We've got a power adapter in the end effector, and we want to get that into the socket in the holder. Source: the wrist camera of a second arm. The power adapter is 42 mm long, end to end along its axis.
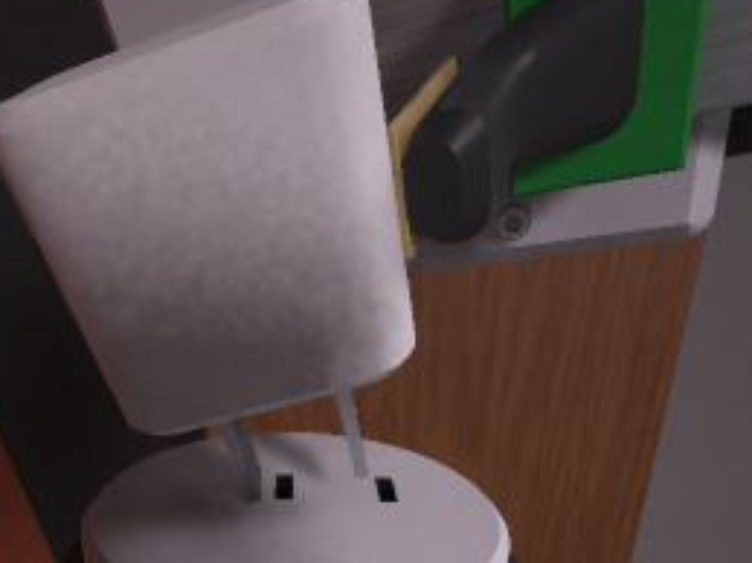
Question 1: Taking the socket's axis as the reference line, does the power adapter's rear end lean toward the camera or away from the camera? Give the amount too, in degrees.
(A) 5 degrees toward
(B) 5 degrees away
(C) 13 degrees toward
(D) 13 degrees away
C

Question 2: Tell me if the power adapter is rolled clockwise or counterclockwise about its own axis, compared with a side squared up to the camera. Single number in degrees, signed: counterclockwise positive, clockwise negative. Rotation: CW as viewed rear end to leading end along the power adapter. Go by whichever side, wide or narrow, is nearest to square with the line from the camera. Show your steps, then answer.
Across its leading end, its midline runs from x=250, y=489 to x=366, y=461
Square to the camera, that would run from x=250, y=493 to x=365, y=457
So it's rolled about 7° clockwise
Answer: -7

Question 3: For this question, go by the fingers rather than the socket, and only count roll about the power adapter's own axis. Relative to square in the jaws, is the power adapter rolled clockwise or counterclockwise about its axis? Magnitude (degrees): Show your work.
Across its leading end, its midline runs from x=250, y=489 to x=366, y=461
Square in the fingers, that would run from x=254, y=474 to x=364, y=476
So it's rolled about 23° counterclockwise
Answer: 23 degrees counterclockwise

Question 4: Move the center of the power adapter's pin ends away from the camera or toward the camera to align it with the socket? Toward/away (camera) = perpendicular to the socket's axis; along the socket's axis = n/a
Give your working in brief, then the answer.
Leading end at x=307, y=475, socket at x=335, y=487
Gap along the axis ≈ 2.9 mm
Pushed straight in, it lands at x=306, y=497
Its miss has a component of 11.0 px toward the camera
Scale that way ≈ 3.51 px/mm
Offset = 11.0 / 3.51 = 3.1 mm
Answer: away

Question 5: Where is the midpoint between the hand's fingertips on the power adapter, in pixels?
x=217, y=231

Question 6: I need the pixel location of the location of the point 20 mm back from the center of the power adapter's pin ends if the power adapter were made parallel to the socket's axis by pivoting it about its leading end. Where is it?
x=315, y=294

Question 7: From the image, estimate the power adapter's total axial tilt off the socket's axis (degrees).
20
